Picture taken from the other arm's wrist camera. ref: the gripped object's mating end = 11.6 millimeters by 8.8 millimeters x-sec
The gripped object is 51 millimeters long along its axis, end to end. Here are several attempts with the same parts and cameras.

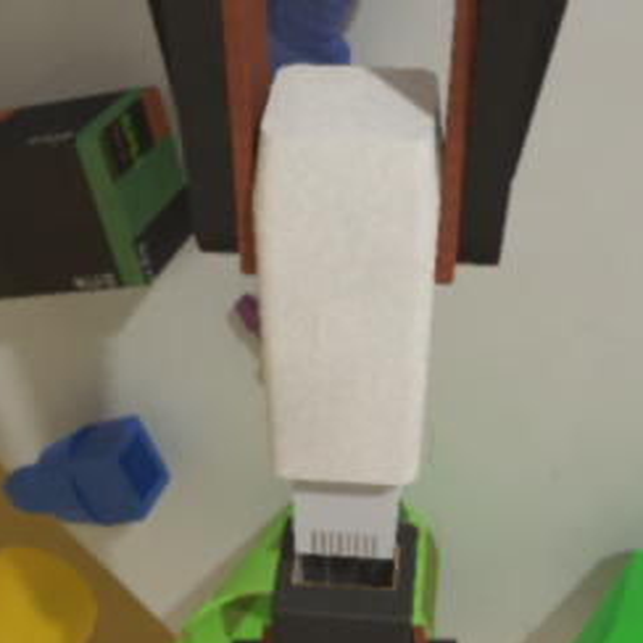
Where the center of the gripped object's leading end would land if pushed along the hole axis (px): (346, 564)

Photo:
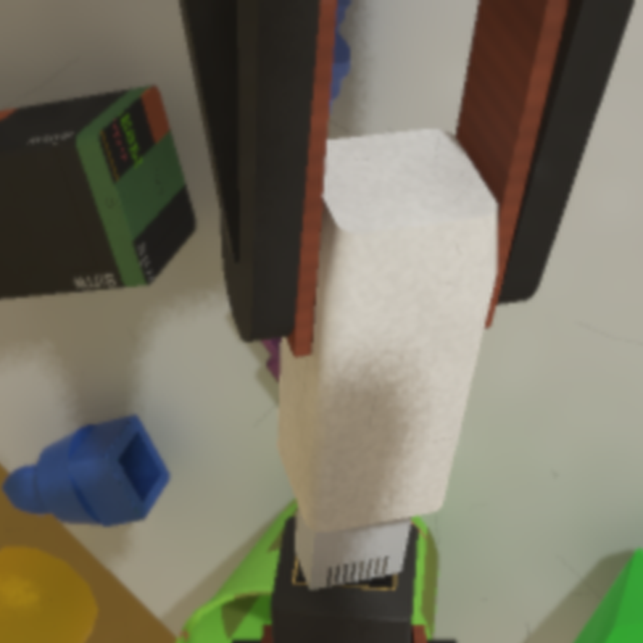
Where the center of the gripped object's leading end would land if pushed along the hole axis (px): (347, 565)

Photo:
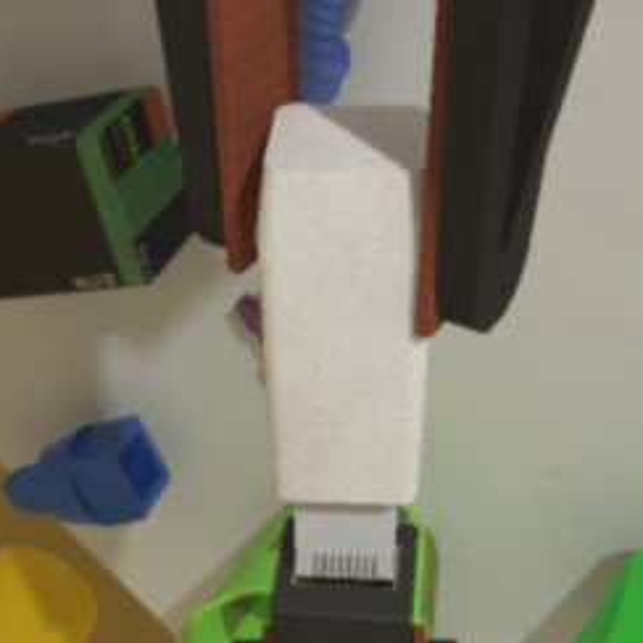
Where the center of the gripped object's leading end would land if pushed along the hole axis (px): (346, 564)

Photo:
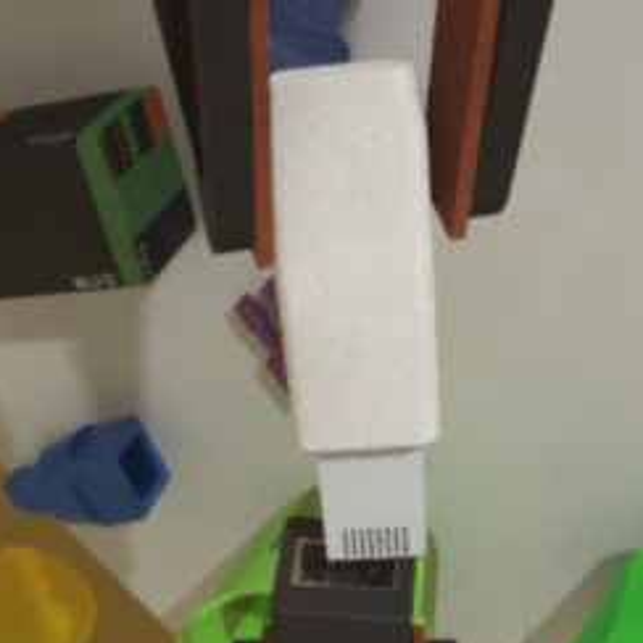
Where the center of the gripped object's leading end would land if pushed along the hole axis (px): (377, 565)

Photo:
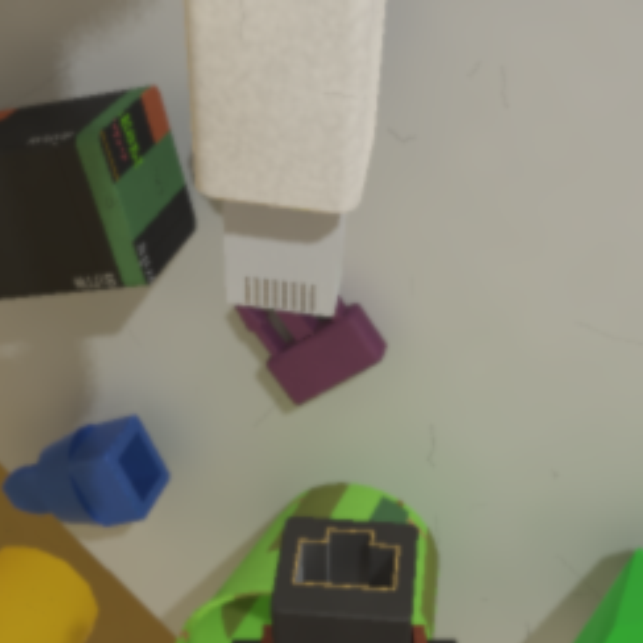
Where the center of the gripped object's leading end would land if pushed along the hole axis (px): (293, 493)
